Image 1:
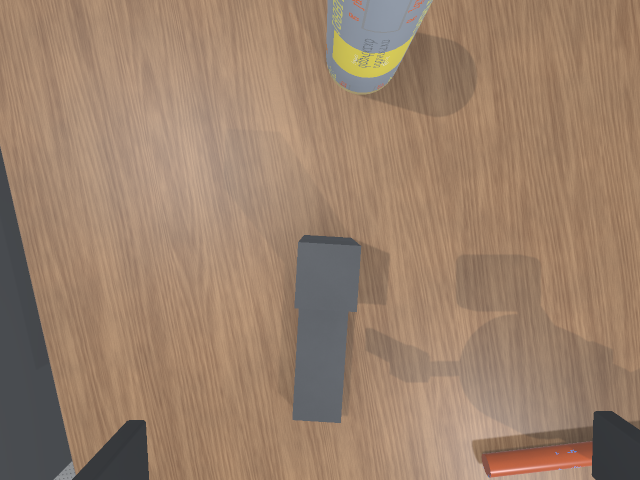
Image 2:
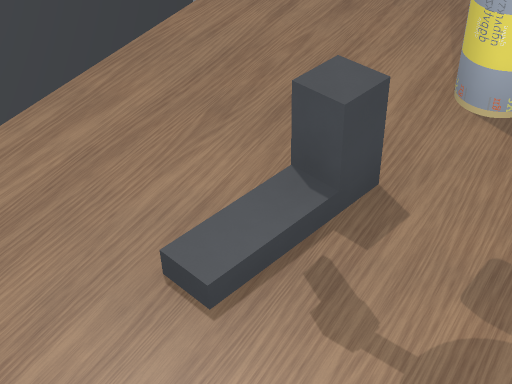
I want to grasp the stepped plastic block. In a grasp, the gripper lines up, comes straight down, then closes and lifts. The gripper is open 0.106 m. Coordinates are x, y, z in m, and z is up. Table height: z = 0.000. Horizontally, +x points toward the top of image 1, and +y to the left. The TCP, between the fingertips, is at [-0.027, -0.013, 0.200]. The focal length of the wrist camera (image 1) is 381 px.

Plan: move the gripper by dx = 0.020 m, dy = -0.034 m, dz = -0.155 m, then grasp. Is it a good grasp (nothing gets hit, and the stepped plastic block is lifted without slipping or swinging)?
No

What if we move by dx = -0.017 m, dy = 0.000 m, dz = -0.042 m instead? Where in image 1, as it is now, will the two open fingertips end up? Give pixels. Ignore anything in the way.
[204, 422] and [504, 416]

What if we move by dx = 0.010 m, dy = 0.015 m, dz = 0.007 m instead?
[64, 429] and [544, 419]

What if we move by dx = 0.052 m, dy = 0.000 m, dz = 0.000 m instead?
[142, 234] and [600, 223]

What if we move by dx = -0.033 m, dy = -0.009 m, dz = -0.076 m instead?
[249, 414] and [486, 410]
